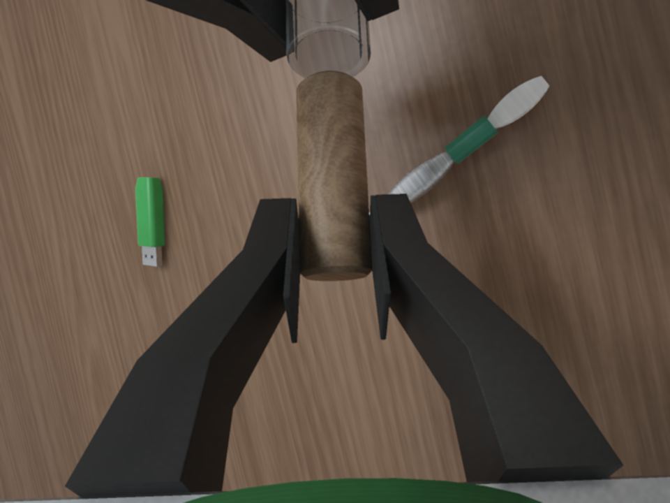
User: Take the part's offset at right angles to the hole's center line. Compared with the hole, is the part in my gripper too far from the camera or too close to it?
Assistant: It's too far from the camera.
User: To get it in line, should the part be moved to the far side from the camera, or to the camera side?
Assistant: To the camera side, 1.9 mm.
